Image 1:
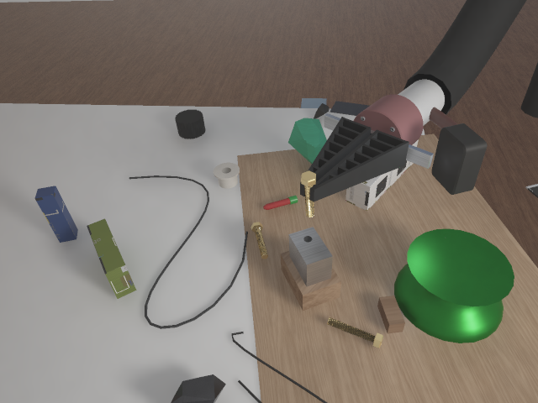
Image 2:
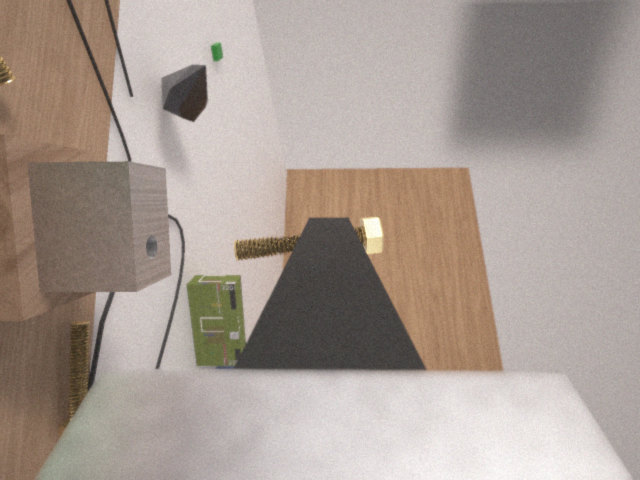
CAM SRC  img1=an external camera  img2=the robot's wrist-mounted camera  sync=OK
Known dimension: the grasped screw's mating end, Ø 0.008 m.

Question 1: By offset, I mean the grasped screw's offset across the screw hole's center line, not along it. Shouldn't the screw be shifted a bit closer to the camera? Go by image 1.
Yes
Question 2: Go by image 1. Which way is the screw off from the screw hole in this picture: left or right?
right
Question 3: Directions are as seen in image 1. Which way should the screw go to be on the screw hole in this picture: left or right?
left
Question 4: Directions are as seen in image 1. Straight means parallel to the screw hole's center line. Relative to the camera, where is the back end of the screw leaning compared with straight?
Toward the camera
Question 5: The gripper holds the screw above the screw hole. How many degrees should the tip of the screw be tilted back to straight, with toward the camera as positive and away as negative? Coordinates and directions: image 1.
+7°
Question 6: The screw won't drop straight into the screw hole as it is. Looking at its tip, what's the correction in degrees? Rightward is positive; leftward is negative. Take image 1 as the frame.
-2°
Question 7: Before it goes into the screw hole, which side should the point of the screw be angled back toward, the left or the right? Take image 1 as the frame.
It should be angled back toward the left.
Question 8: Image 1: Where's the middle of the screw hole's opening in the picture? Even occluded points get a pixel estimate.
(307, 239)
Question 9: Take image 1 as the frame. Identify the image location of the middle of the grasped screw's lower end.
(310, 214)
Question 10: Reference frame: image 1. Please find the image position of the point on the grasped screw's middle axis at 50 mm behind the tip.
(308, 178)
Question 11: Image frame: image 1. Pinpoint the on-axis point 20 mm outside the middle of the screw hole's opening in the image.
(308, 224)
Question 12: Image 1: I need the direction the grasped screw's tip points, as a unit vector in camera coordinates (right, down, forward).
[0.10, 0.66, 0.75]
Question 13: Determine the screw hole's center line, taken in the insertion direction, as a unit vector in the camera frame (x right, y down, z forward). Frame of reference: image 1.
[0.05, 0.75, 0.66]
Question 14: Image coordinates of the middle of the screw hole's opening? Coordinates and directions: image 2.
(151, 247)
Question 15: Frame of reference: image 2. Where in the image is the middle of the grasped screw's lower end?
(235, 250)
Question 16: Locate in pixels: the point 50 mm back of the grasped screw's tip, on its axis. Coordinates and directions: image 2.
(372, 234)
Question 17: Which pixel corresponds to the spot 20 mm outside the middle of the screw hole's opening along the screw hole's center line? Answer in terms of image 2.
(205, 247)
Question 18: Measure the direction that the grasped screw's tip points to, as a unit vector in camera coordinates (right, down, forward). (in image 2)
[-0.99, 0.12, -0.05]
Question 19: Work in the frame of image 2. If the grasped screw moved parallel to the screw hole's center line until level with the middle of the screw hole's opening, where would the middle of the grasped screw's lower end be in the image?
(148, 250)
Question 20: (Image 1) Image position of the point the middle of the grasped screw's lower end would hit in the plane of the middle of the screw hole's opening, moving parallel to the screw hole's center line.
(309, 237)
